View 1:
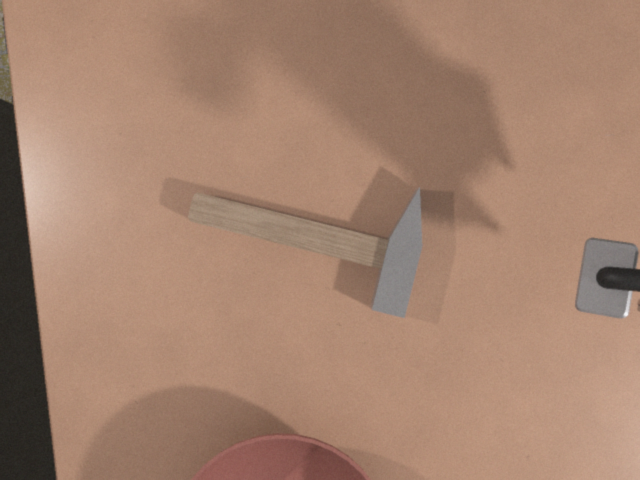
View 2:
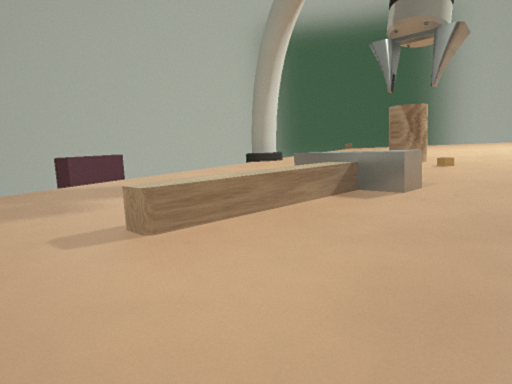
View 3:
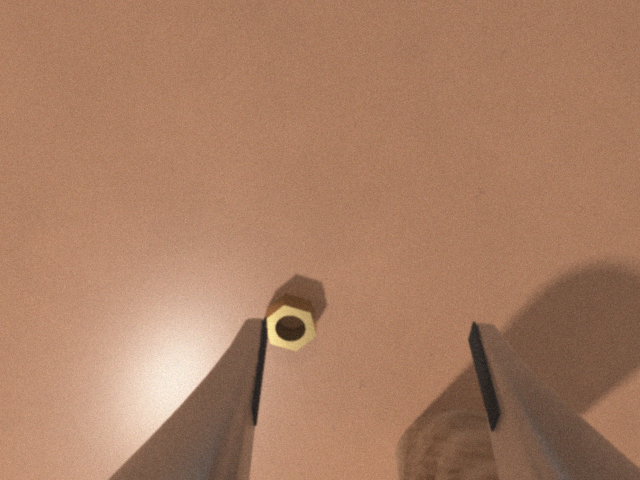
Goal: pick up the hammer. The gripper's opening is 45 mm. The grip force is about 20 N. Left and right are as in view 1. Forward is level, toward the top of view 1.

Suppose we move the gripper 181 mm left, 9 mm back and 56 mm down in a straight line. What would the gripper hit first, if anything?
Nothing
